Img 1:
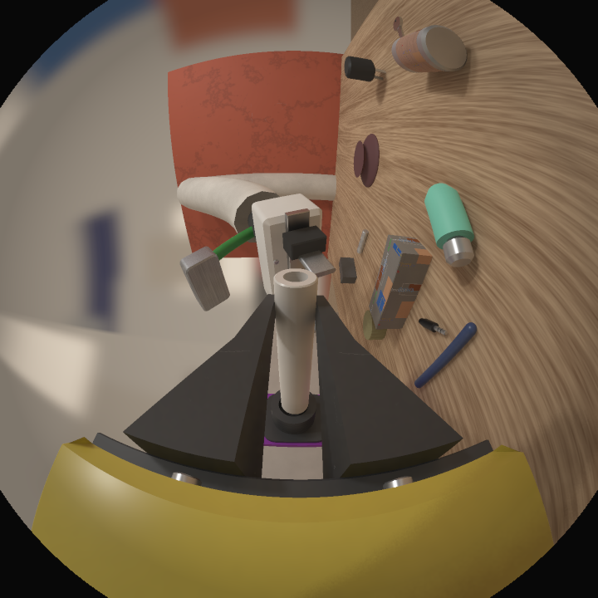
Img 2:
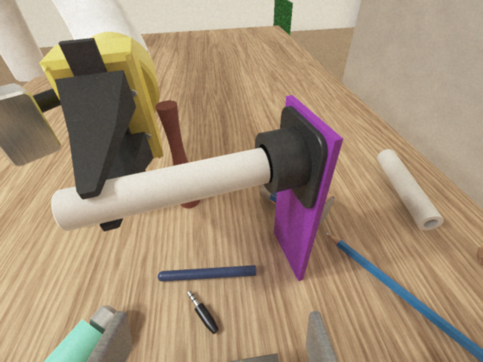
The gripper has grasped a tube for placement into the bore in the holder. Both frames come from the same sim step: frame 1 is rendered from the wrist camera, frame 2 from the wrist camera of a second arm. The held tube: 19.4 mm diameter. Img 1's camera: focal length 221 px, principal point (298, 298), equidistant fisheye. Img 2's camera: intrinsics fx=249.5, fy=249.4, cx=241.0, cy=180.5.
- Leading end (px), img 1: (294, 402)
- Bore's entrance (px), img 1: (293, 404)
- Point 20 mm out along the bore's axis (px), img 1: (293, 388)
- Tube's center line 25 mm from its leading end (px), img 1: (294, 382)
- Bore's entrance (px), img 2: (265, 163)
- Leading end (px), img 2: (263, 165)
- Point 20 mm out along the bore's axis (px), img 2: (229, 171)
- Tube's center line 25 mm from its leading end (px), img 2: (218, 175)
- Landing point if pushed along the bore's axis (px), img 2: (265, 165)
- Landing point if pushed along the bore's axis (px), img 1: (294, 403)

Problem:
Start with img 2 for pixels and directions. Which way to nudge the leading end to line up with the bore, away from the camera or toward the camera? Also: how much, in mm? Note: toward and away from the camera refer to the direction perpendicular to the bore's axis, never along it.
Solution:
0.4 mm toward

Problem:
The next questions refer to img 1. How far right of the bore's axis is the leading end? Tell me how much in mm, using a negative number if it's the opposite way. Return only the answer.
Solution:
0.9
